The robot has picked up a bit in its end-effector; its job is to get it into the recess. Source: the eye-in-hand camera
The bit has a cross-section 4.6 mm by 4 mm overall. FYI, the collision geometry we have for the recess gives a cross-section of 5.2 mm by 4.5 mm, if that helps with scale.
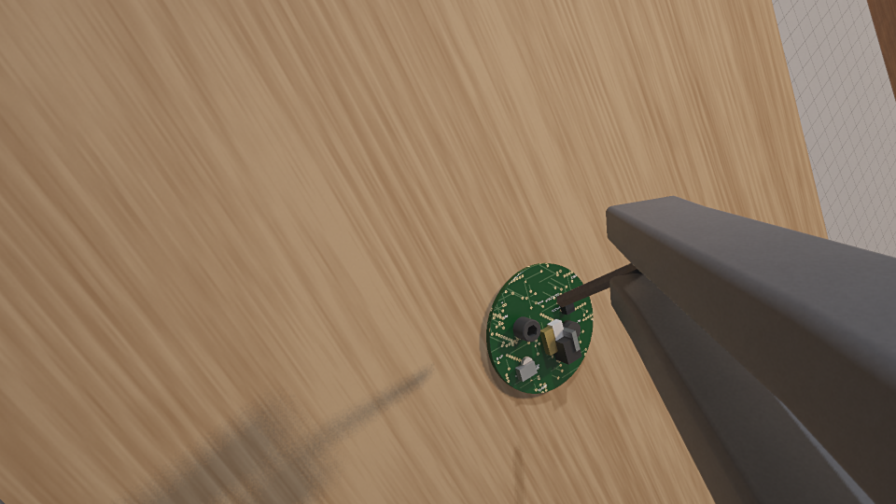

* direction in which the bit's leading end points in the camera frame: [-0.42, 0.35, 0.84]

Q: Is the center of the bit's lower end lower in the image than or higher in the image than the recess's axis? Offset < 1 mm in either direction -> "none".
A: higher

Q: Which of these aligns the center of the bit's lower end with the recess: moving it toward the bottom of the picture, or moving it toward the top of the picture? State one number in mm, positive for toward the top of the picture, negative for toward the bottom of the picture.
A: -13.4

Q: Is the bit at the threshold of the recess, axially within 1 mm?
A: no
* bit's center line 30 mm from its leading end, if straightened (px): (631, 317)
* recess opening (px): (532, 331)
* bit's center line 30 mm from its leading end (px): (624, 273)

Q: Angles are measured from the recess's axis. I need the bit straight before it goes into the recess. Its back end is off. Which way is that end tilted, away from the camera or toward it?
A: Toward the camera.

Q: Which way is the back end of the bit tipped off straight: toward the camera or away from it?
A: The back end is tipped toward the camera.
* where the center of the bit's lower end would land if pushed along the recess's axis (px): (522, 291)
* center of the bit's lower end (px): (560, 301)

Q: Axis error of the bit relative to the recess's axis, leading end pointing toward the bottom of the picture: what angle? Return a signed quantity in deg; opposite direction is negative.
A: +23.0

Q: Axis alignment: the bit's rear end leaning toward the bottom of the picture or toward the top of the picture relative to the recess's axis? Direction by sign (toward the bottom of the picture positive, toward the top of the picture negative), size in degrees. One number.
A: -23.0

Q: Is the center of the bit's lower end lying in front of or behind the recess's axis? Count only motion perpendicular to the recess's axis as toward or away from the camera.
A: in front
